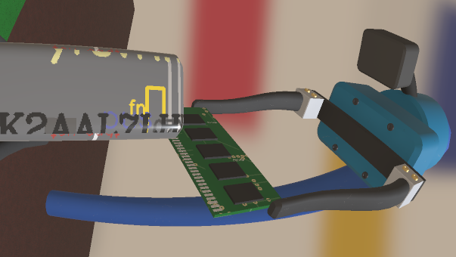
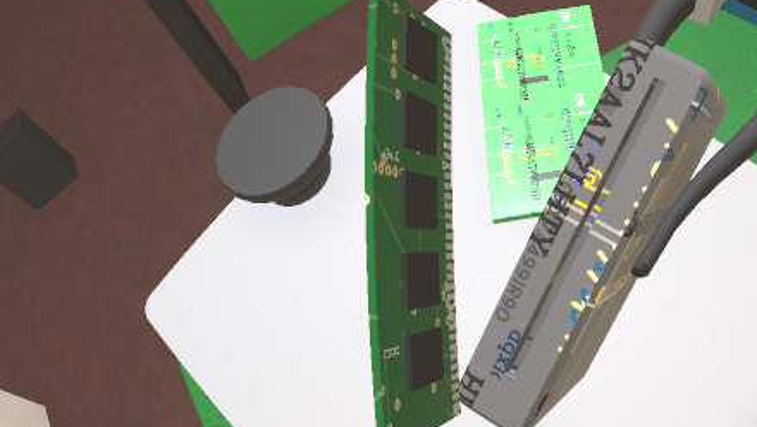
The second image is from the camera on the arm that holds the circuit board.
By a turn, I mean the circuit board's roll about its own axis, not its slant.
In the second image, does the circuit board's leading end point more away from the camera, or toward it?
away
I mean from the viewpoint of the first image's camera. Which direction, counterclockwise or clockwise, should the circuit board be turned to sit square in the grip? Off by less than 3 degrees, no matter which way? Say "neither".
neither
